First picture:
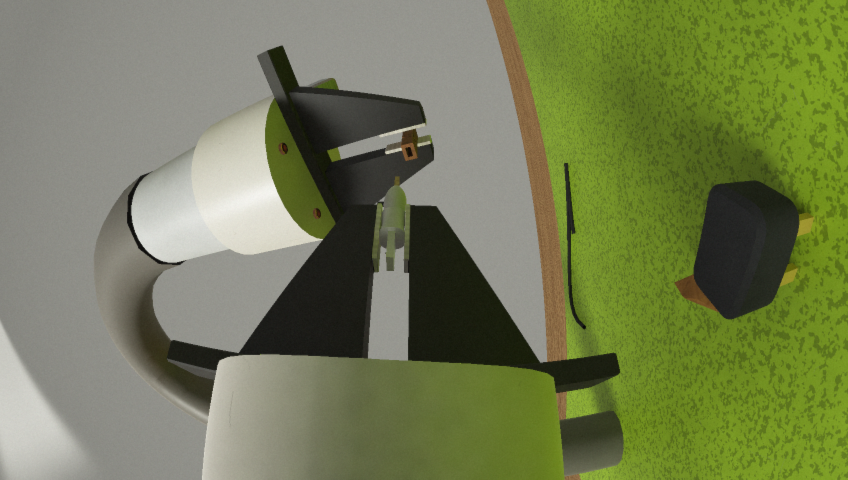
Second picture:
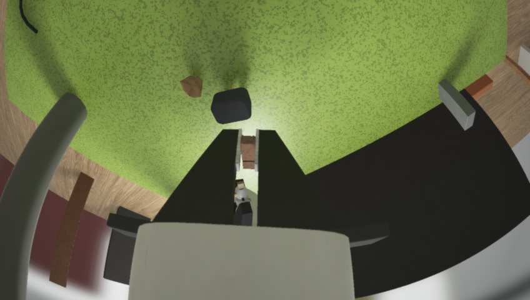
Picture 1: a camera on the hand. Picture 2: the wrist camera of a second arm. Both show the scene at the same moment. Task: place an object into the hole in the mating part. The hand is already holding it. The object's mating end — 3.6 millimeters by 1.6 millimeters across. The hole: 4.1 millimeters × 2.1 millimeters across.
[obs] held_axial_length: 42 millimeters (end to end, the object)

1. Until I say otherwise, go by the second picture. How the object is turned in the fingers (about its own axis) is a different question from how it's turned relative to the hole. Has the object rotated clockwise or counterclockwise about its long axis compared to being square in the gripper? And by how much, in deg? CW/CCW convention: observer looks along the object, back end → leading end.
Unclear from this view: somewhere between 11.0° clockwise and 17.0° counterclockwise. A closer look or another angle would help.
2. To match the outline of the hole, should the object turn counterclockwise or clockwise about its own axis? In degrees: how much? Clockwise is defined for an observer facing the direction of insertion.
Unclear from this view: somewhere between 1.0° clockwise and 27.0° counterclockwise. I'd look again from closer, or from another side.
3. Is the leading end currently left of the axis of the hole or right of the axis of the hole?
Left
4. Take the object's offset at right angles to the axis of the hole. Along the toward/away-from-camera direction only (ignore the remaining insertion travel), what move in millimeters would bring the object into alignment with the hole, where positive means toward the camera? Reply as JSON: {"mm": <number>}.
{"mm": -4.8}
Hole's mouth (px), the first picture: (409, 151)
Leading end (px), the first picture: (397, 180)
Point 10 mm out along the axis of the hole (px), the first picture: (408, 163)
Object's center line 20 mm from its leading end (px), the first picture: (394, 213)
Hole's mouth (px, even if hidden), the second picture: (249, 165)
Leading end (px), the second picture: (240, 182)
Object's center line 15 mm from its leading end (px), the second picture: (241, 192)
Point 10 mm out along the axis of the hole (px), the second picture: (249, 174)
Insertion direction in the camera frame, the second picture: [0.03, -0.60, -0.80]
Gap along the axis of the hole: 10.8 mm
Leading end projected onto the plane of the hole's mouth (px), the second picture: (239, 174)
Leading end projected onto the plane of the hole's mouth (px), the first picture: (399, 166)
